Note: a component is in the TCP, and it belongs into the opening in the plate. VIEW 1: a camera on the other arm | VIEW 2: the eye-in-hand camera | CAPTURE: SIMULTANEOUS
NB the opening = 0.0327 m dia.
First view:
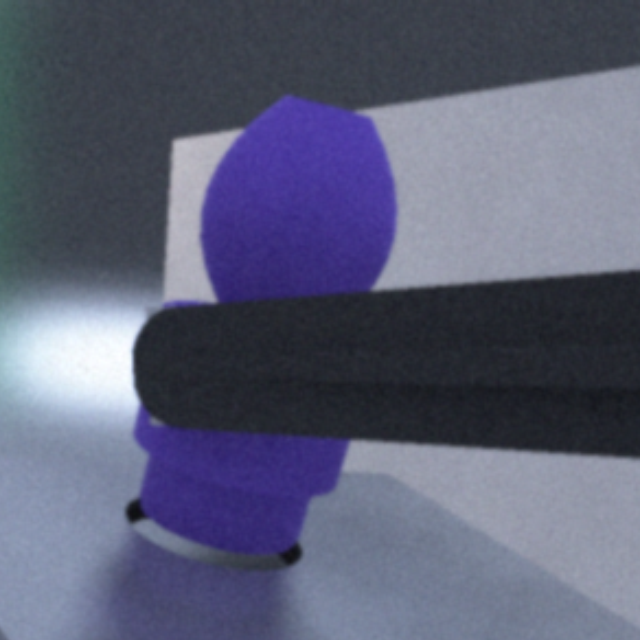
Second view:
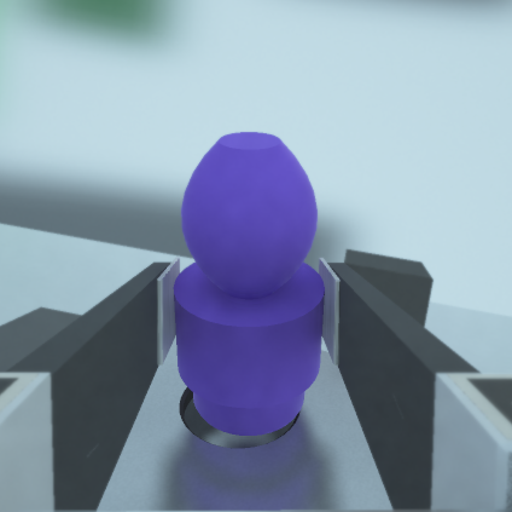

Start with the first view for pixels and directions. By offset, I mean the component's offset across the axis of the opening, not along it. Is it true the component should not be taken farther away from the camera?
Yes
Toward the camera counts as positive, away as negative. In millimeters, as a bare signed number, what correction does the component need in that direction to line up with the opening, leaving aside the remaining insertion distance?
3
